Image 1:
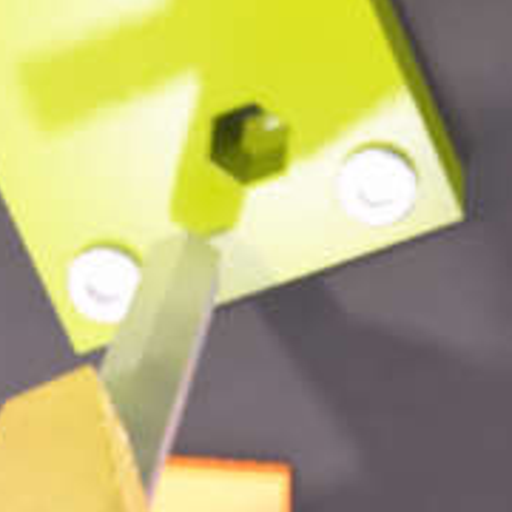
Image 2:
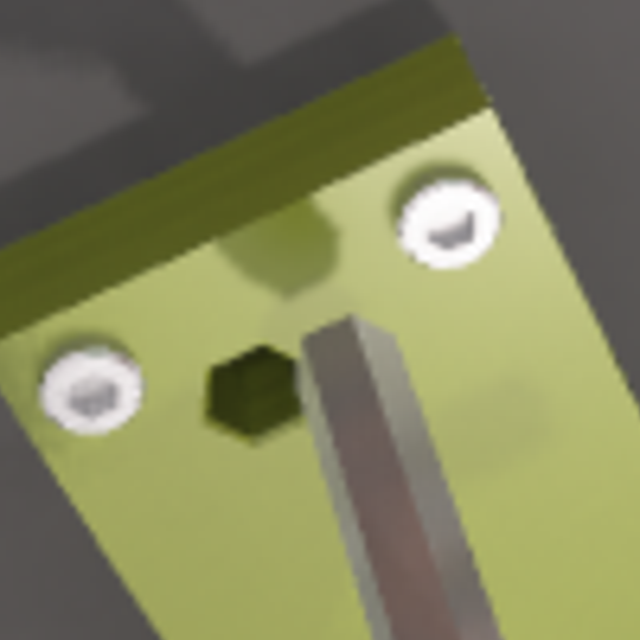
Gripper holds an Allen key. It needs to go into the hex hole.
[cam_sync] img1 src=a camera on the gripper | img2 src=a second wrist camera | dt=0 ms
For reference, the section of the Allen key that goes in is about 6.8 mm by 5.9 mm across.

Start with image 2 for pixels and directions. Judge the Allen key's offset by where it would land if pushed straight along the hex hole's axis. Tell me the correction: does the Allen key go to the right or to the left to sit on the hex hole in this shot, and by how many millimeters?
To the left, 5.9 millimeters
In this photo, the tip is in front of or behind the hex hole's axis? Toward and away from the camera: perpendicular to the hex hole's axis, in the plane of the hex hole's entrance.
In front
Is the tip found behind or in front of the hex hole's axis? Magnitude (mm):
6.7 mm in front
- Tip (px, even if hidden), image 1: (185,264)
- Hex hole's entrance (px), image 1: (247,146)
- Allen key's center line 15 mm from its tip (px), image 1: (158,341)
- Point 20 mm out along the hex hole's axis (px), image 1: (218,234)
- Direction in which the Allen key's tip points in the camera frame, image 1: [0.16, -0.25, 0.95]
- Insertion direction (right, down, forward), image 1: [0.16, -0.25, 0.95]
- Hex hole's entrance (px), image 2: (259,395)
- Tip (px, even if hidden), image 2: (344,355)
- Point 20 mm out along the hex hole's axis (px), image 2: (310,584)
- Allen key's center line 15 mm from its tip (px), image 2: (391,499)
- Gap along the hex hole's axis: 7.6 mm
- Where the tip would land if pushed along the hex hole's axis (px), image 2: (323,289)
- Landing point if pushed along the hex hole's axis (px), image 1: (198,229)
